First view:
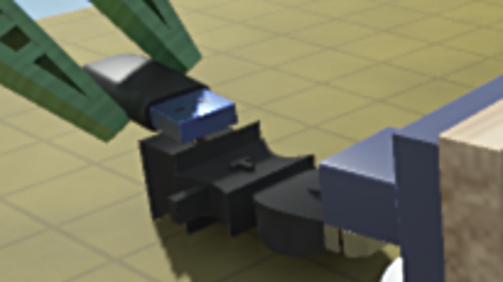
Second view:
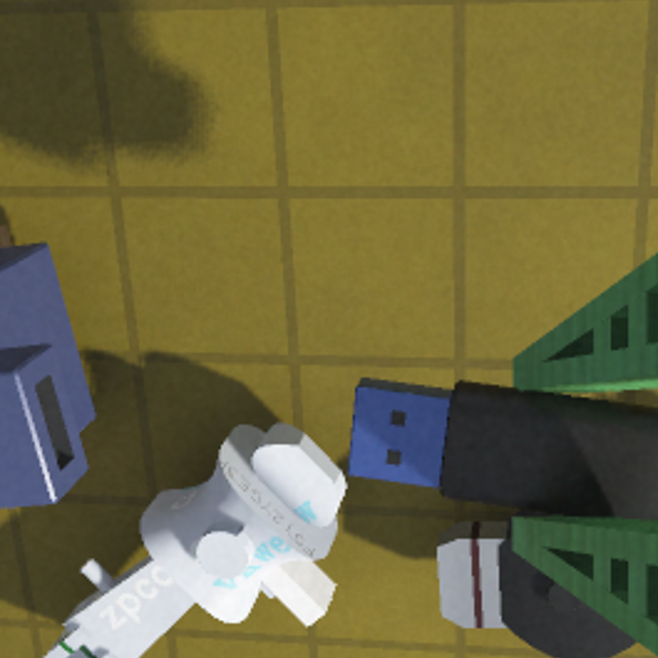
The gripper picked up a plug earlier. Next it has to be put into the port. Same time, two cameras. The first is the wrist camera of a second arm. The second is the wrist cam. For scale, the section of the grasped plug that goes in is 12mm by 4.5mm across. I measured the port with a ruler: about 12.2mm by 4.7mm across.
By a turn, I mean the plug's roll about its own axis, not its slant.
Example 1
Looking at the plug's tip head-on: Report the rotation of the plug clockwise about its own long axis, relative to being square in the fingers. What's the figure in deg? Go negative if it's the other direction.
21
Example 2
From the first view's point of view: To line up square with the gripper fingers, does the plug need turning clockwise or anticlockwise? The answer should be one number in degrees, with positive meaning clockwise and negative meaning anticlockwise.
-21
